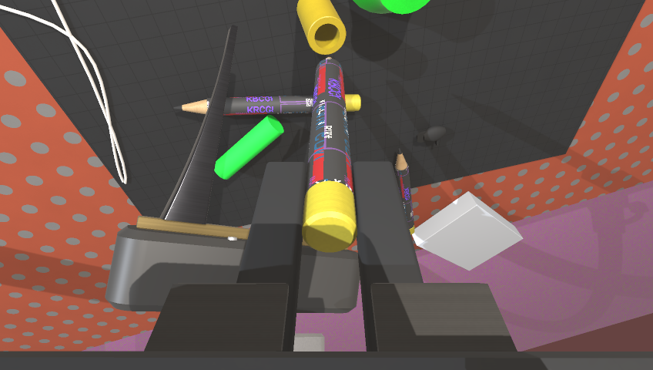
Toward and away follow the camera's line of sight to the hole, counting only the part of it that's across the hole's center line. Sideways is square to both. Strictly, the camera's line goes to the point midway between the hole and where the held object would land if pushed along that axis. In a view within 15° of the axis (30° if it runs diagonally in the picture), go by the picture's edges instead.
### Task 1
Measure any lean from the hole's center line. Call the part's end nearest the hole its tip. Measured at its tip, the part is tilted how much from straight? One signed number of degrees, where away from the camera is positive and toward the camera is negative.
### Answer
+15°

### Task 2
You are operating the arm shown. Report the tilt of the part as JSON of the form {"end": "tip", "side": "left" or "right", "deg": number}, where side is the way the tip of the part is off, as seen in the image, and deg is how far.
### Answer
{"end": "tip", "side": "right", "deg": 6}

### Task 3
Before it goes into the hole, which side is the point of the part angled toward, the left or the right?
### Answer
It's angled toward the right.

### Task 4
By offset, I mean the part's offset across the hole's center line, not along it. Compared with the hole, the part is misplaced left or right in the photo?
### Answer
Left

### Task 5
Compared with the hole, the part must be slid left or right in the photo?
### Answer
Right

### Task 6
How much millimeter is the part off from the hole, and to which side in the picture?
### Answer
3.9 mm to the left
